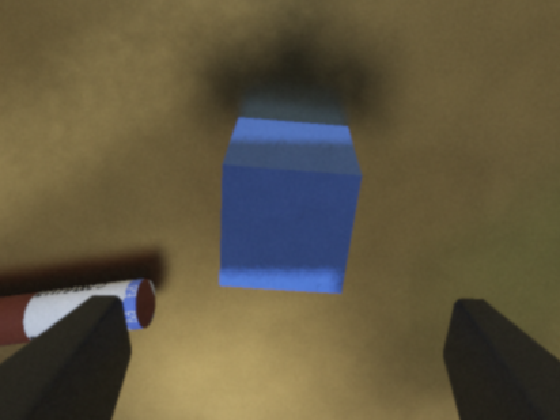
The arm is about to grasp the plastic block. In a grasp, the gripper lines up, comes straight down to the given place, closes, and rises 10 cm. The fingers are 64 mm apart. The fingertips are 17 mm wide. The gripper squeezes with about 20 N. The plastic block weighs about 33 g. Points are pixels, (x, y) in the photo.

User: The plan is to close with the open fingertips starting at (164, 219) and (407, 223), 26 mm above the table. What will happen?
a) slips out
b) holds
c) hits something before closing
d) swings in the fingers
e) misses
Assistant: b
